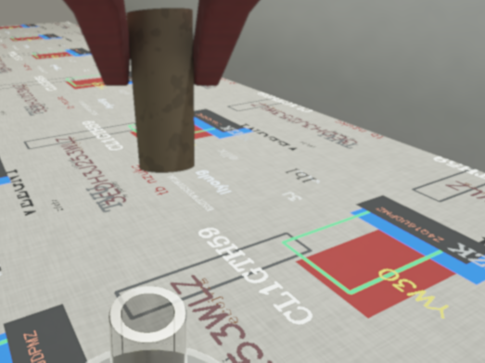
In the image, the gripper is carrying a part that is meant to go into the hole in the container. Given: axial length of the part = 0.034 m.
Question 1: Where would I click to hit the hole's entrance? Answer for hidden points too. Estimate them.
(147, 311)

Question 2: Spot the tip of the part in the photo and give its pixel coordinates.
(167, 165)

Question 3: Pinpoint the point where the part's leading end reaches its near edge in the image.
(167, 172)

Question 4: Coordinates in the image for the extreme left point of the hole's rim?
(120, 312)

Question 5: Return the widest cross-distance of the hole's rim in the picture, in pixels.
55 px

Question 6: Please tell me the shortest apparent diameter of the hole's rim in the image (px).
40 px

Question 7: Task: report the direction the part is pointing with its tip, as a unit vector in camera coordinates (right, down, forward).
[0.05, 1.00, 0.08]

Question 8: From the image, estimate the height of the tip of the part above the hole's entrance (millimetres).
41.3 mm

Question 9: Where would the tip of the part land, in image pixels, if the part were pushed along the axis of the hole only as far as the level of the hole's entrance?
(167, 319)

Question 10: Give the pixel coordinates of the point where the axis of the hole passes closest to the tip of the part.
(144, 161)

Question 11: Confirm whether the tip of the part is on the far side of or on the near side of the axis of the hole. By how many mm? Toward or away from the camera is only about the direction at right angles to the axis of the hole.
near side, 2.7 mm

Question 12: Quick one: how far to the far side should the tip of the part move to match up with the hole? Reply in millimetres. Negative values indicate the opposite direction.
2.7

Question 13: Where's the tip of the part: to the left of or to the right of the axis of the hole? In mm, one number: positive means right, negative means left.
5.0

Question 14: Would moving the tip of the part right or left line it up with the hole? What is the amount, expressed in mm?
left, 5.0 mm

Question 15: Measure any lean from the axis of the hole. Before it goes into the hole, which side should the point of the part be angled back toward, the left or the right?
It should be angled back toward the left.

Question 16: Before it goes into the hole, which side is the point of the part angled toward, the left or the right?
It's angled toward the right.

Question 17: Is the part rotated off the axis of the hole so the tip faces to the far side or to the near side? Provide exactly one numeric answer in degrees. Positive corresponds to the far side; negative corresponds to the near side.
-11

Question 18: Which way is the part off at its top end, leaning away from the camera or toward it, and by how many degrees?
Away from the camera, 11°
